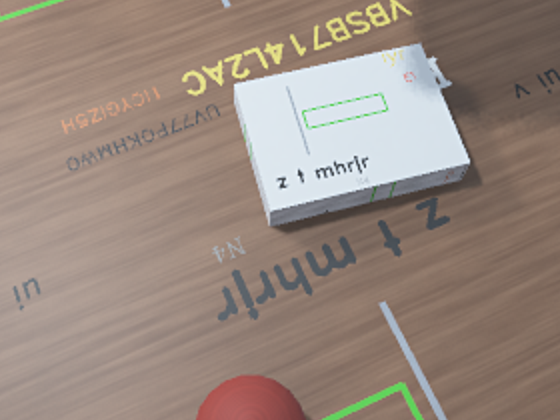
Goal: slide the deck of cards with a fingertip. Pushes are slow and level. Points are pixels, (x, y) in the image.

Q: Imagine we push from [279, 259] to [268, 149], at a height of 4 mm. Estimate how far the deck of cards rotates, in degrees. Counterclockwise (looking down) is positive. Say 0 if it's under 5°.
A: -33
